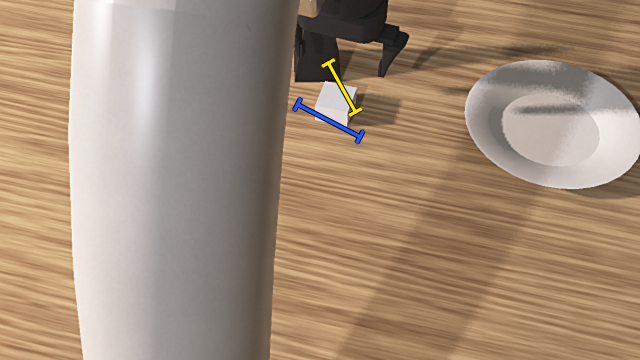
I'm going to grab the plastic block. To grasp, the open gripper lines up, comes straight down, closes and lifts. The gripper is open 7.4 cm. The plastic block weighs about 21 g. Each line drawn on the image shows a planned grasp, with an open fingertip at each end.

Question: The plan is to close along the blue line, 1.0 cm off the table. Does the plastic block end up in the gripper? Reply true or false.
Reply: false

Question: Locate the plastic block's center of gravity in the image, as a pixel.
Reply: (335, 103)
